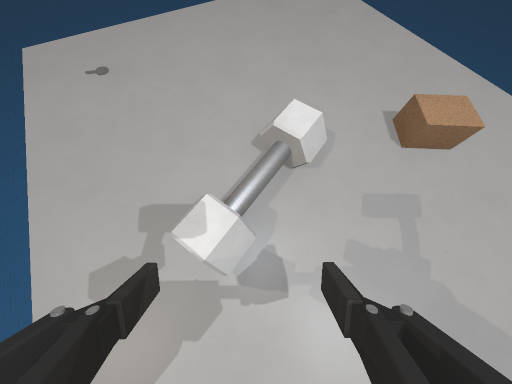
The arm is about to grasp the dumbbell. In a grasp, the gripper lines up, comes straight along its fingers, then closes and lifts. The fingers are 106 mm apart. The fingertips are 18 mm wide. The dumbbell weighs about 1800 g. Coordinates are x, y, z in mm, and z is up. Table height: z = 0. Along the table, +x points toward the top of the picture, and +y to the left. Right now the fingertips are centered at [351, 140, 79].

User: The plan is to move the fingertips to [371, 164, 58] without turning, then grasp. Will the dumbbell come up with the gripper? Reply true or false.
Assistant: false

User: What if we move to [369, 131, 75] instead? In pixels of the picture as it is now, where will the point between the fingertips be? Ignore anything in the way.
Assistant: [254, 248]

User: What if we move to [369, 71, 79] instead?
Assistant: [340, 248]
